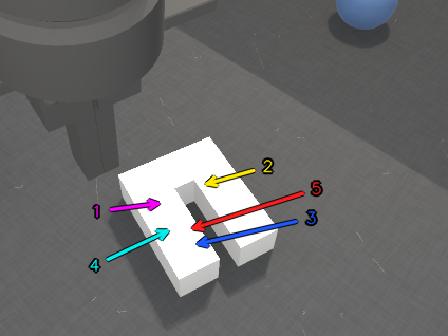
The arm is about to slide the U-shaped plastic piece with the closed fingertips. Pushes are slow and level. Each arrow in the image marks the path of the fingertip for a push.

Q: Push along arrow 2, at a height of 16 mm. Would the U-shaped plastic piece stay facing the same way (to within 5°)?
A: No
